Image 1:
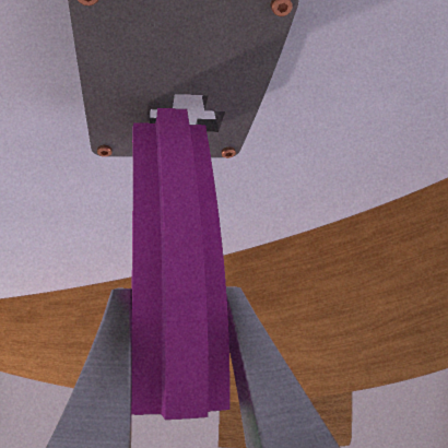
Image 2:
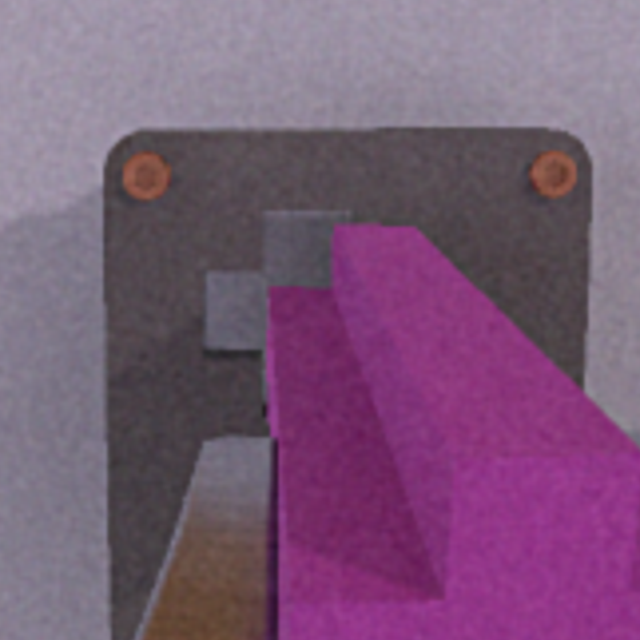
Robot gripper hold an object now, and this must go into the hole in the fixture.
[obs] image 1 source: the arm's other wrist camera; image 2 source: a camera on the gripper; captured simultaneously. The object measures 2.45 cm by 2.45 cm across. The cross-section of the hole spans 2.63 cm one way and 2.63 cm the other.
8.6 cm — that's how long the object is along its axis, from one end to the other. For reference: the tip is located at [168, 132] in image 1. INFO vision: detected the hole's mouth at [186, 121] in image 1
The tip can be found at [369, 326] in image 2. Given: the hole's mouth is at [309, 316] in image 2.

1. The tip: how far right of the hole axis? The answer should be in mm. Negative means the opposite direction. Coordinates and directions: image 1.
-7

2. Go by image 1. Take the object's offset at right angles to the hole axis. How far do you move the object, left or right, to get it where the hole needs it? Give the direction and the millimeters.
7 mm right

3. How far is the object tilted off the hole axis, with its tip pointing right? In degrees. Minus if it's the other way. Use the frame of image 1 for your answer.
0.0

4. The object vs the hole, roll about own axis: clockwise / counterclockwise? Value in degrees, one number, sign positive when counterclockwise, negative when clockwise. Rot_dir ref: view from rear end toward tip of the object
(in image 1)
-0.9

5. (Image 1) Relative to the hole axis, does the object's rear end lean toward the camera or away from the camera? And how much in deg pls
0.0 deg

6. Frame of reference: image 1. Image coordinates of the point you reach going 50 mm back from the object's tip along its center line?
[177, 278]

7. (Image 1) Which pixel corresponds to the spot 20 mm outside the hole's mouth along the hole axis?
[192, 168]

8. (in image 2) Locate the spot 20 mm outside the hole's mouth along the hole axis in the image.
[318, 354]

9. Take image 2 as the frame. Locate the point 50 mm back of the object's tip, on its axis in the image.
[430, 459]

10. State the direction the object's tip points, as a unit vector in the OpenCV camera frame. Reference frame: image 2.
[0.05, 0.00, 1.00]

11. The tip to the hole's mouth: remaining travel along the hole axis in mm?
6 mm

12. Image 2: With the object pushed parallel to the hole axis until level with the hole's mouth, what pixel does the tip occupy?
[365, 317]

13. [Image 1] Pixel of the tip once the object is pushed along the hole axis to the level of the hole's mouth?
[167, 120]
